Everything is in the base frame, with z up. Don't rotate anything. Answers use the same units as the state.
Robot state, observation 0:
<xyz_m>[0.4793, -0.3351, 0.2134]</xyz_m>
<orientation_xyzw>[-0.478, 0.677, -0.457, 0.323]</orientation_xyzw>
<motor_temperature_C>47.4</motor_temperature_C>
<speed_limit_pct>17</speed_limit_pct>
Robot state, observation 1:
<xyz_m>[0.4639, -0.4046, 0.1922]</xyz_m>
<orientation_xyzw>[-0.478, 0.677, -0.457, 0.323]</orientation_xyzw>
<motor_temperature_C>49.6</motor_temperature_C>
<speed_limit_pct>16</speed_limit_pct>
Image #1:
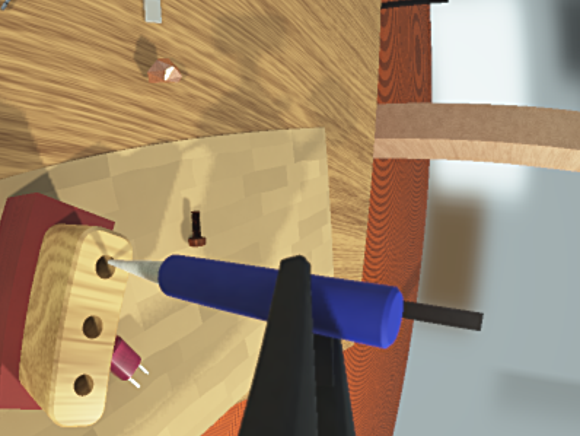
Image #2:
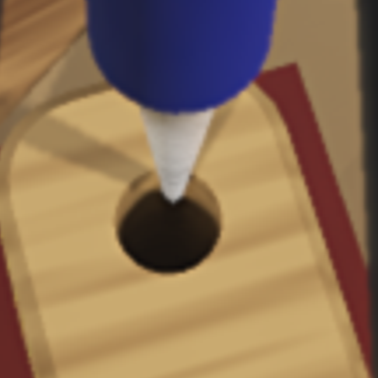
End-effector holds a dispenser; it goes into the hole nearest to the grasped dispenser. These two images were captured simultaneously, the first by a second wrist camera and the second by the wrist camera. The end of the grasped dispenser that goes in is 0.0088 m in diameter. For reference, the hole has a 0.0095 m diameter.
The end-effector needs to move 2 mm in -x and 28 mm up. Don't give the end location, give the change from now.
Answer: [-0.0020, 0.0000, 0.0280]

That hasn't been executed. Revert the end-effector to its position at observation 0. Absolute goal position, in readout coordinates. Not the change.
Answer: [0.4793, -0.3351, 0.2134]
